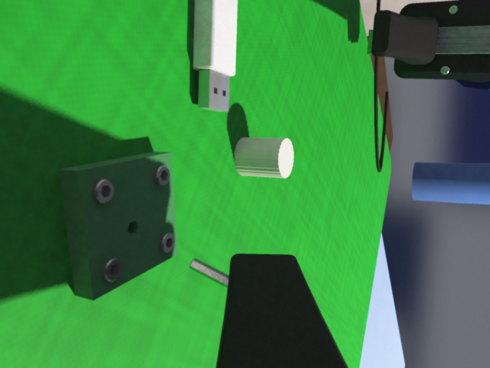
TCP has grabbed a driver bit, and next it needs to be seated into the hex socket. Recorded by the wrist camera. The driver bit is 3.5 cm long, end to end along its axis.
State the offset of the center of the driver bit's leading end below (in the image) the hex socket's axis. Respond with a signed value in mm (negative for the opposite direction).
6.1
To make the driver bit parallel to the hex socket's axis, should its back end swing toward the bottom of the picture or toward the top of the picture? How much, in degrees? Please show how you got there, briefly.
Tip at (191, 262)
10 mm back along its center line: (224, 279)
If it were straight, that would be at (223, 268)
The difference has a component of 11.2 px toward the bottom of the picture
At about 3.88 px/mm, that's 11.2 / 3.88 = 2.9 mm
Its back end leans asin(2.9 / 10) = 17° that way, so its tip points toward the top of the picture
Answer: up, 17°
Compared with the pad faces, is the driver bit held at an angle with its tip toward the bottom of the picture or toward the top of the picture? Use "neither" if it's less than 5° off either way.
up
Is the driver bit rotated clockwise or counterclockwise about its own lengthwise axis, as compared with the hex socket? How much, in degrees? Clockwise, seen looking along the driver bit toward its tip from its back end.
0°
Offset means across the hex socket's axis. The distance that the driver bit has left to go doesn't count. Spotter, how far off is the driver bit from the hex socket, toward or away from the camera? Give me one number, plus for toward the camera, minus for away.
-15.9 mm
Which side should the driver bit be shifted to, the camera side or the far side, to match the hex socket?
The camera side, 15.9 mm.
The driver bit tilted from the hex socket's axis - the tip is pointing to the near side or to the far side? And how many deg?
near side, 23°
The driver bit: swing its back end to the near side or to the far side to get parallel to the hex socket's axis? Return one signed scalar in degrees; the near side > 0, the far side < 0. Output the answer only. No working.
23
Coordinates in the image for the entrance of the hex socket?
(133, 228)
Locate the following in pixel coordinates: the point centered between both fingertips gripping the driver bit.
(262, 289)
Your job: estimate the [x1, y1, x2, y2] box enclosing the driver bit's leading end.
[189, 257, 194, 267]
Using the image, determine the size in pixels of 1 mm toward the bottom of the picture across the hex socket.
4.0
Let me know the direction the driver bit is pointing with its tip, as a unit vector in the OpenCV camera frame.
[-0.89, -0.43, 0.14]
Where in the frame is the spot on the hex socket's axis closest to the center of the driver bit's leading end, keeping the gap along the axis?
(159, 232)
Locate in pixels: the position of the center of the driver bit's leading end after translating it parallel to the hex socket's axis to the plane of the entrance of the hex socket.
(166, 258)
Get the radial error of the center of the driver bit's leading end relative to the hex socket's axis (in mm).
17.0 mm
